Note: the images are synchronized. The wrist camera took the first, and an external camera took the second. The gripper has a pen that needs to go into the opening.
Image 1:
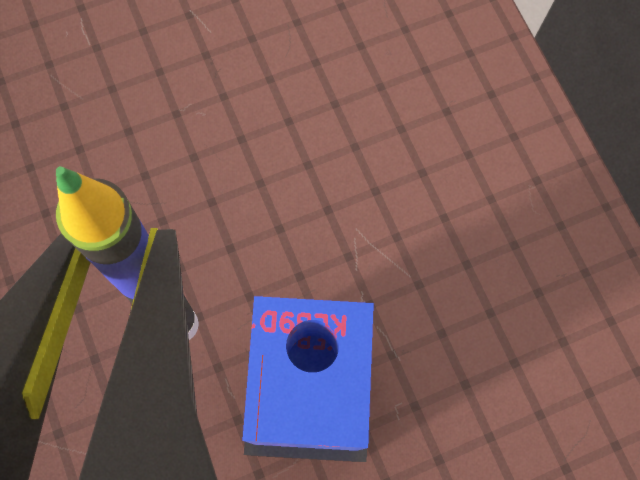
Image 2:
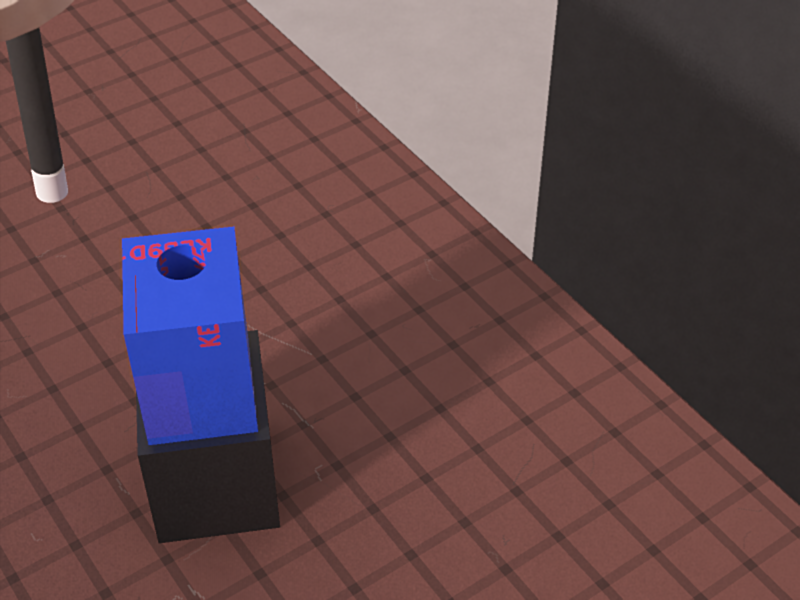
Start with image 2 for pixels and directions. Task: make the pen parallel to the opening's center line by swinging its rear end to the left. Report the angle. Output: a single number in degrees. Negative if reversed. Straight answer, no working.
3

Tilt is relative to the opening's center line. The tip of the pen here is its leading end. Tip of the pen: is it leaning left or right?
Left.

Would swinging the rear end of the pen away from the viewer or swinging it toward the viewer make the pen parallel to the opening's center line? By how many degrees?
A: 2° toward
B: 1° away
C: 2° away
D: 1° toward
C

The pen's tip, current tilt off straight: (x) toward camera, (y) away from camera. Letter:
y

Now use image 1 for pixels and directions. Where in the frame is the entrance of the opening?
[312, 345]

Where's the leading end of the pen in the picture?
[180, 325]

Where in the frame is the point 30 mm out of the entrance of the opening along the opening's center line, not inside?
[313, 329]

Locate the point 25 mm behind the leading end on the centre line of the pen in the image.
[168, 309]

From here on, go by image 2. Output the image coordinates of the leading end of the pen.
[52, 194]

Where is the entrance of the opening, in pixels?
[181, 262]

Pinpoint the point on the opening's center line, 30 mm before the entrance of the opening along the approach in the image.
[169, 193]

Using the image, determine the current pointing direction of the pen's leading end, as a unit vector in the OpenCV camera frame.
[-0.05, 0.68, 0.73]

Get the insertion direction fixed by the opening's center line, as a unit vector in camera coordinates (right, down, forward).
[0.00, 0.69, 0.72]

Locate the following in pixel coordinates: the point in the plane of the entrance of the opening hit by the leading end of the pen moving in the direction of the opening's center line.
[73, 277]

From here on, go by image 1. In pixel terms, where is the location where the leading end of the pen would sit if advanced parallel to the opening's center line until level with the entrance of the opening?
[199, 345]

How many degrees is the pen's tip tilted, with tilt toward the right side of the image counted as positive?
-3°

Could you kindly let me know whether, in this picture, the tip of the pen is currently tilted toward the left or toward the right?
The tip is tilted toward the left.
